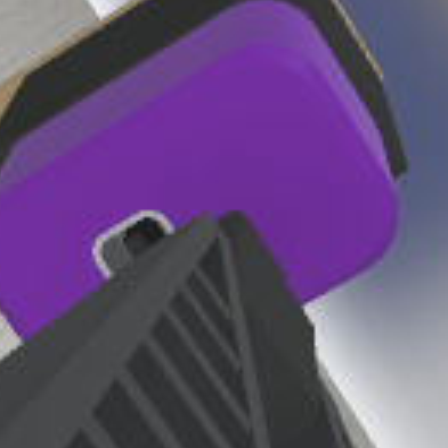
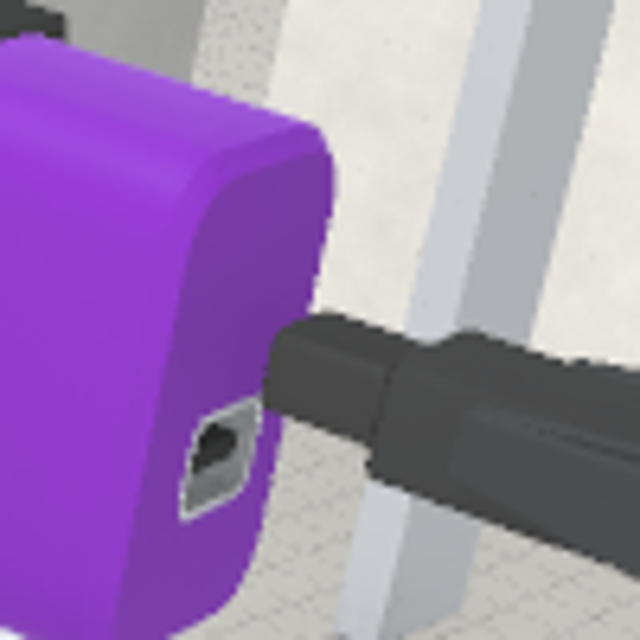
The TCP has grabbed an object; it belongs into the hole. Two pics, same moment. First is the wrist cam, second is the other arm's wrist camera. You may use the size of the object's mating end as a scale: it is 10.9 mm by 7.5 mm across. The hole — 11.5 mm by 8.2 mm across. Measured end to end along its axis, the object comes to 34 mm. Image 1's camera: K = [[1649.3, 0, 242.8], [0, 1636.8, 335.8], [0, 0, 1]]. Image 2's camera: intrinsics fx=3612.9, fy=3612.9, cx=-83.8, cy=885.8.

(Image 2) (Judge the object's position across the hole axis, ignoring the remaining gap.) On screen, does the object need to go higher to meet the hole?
No
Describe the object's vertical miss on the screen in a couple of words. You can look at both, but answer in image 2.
Too far up
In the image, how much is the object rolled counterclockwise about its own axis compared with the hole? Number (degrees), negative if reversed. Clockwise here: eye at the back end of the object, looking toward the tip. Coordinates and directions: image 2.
0
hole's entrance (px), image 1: x=151, y=269
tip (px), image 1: x=237, y=261
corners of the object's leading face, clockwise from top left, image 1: x=183, y=239, x=239, y=205, x=291, y=283, x=234, y=315
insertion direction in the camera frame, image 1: [0.01, -0.37, 0.93]
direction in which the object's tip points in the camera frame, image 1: [0.01, -0.37, 0.93]
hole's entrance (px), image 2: x=220, y=457
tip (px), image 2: x=293, y=357
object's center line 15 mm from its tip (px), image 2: x=448, y=413
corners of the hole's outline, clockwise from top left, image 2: x=198, y=427, x=261, y=400, x=242, y=486, x=179, y=515
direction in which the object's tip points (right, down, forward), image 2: [-0.83, -0.37, 0.42]
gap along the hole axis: 0.0032 m
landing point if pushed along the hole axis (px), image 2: x=261, y=346
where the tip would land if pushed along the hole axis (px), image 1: x=237, y=252
